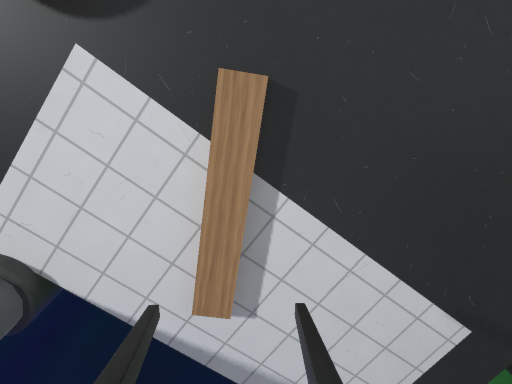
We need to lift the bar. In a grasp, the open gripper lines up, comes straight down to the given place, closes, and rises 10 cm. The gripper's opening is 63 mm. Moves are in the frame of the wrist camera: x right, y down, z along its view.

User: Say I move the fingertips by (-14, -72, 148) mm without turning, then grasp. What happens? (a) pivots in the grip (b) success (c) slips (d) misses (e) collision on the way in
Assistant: b

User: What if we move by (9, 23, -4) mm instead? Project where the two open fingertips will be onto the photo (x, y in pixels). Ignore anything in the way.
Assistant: (176, 365) and (315, 363)

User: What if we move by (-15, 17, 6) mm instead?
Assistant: (133, 340) and (262, 339)

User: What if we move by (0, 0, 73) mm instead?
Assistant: (192, 269) and (281, 268)

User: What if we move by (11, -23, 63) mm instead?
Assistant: (205, 239) and (298, 239)
